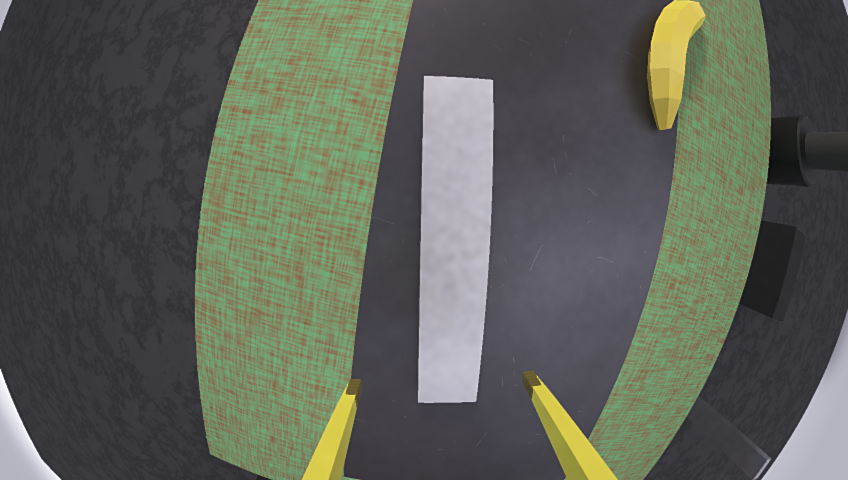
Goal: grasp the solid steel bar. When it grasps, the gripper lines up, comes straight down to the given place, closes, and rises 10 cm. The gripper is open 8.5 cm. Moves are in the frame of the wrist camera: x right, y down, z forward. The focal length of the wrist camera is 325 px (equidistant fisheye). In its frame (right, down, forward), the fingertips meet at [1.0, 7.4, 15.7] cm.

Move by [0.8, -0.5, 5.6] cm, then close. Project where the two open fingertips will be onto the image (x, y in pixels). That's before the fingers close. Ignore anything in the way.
[388, 344] and [511, 338]

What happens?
It swings in the fingers, since they grip too far from its center of mass.
